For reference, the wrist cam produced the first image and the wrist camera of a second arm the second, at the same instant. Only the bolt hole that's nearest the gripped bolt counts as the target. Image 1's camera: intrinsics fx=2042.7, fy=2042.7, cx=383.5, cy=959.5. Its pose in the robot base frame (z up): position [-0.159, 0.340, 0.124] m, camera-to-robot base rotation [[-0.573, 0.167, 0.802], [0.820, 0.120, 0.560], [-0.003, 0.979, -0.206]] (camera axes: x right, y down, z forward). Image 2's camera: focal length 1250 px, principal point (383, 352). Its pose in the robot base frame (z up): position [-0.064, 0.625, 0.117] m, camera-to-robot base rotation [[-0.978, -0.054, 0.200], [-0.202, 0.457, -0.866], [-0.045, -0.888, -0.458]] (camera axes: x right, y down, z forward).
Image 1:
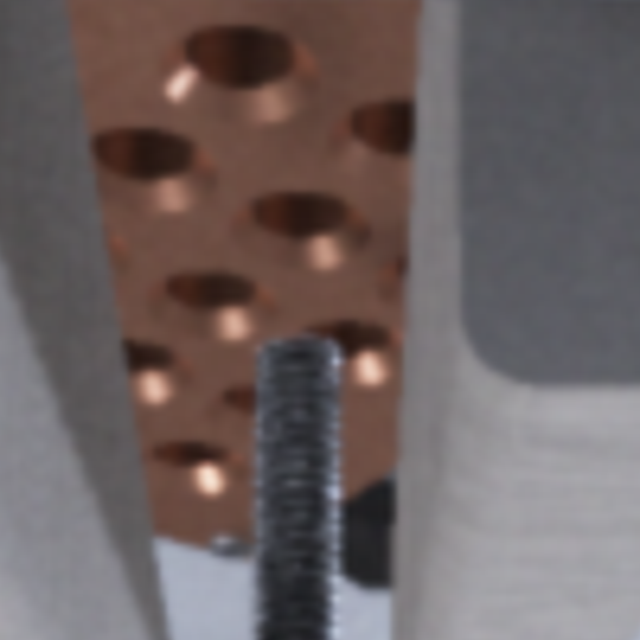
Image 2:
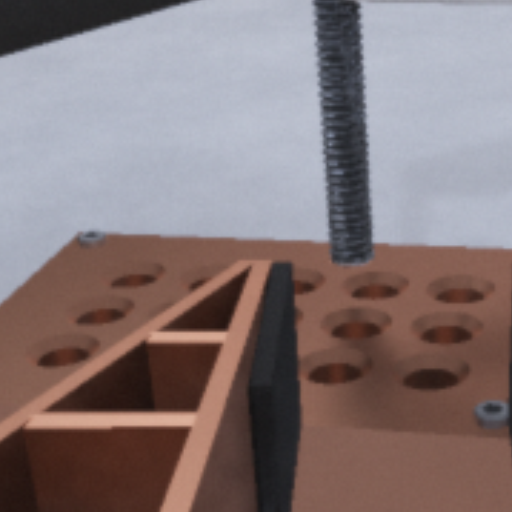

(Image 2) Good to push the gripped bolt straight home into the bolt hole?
Yes. It's lined up and straight, so push it straight in.
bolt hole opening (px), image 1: (300, 230)
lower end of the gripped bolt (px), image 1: (298, 353)
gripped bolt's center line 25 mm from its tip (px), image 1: (295, 612)
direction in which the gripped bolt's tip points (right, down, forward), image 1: [0.00, -0.98, 0.21]
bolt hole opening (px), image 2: (355, 322)
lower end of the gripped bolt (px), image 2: (352, 258)
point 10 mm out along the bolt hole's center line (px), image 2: (352, 271)
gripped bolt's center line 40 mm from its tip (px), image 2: (337, 26)
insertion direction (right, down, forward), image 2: [0.04, 0.89, 0.46]
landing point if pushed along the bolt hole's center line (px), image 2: (355, 322)
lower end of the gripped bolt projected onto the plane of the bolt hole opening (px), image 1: (300, 230)
